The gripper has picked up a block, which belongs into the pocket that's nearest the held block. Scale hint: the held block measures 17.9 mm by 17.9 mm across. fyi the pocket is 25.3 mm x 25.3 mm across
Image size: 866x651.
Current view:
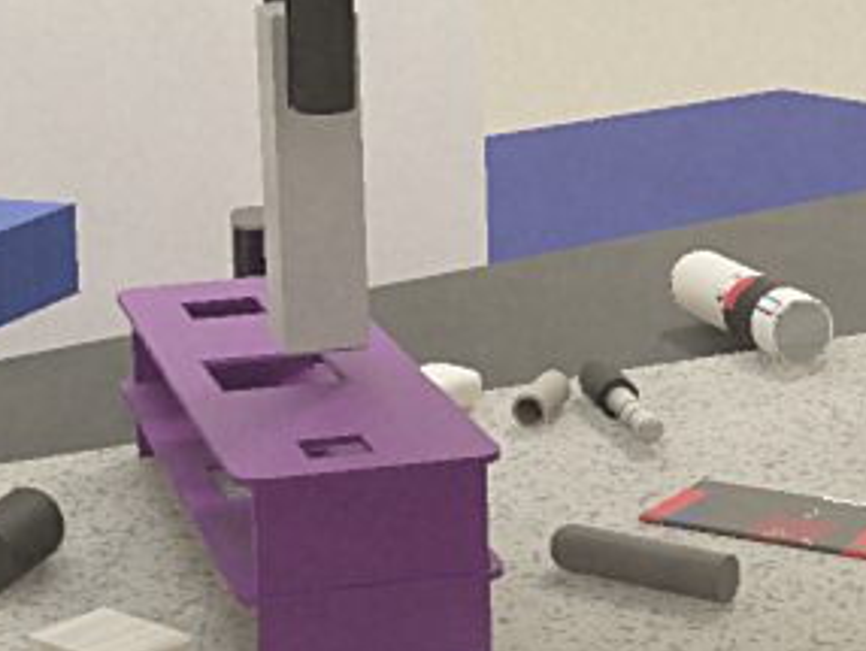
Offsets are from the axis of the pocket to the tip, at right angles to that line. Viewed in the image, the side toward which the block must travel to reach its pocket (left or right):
Left
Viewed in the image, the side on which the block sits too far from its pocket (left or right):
Right
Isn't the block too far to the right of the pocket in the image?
Yes
